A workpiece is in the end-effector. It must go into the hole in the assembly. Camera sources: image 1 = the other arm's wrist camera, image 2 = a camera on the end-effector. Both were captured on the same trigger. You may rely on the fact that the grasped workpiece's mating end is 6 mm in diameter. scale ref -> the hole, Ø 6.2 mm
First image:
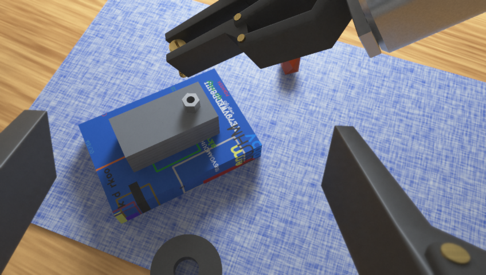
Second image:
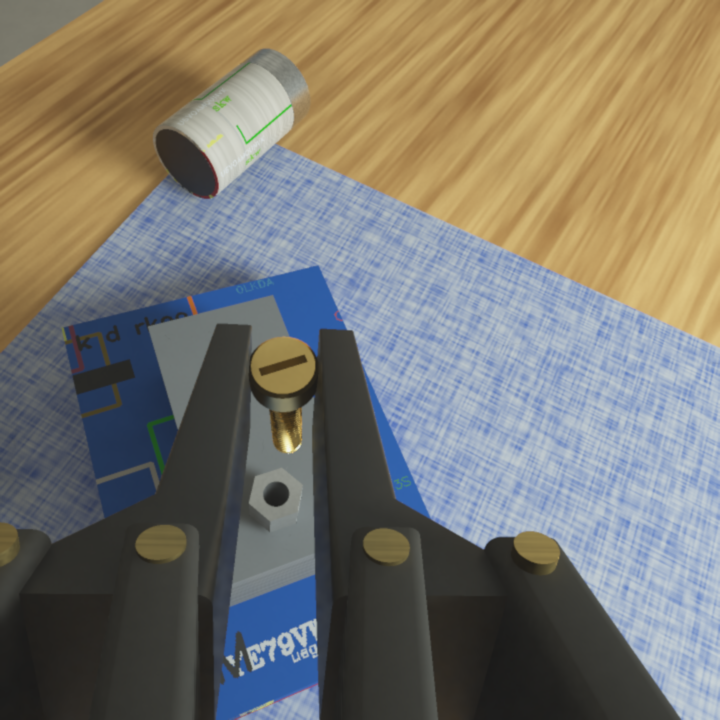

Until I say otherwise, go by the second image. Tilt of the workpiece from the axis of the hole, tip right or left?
right
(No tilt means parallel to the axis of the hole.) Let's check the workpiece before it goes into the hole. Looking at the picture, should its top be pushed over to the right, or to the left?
Right
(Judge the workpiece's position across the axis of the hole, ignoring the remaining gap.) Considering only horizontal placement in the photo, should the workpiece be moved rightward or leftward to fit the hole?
It should be moved leftward.
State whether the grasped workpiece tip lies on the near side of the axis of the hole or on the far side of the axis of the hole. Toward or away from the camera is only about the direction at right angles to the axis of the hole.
far side
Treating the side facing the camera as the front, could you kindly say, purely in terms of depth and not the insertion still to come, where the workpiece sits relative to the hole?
Behind it
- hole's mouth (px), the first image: [190, 99]
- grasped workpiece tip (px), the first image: [183, 74]
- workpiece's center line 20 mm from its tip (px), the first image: [180, 56]
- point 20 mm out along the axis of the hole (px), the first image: [187, 84]
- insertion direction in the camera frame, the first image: [-0.01, 0.47, 0.88]
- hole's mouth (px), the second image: [276, 494]
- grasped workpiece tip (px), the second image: [287, 440]
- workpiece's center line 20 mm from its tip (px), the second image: [284, 396]
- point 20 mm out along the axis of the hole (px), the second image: [277, 464]
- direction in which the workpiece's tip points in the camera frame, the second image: [-0.08, 0.49, 0.87]
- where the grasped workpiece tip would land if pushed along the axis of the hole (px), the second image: [284, 487]
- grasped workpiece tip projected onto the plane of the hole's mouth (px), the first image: [188, 97]
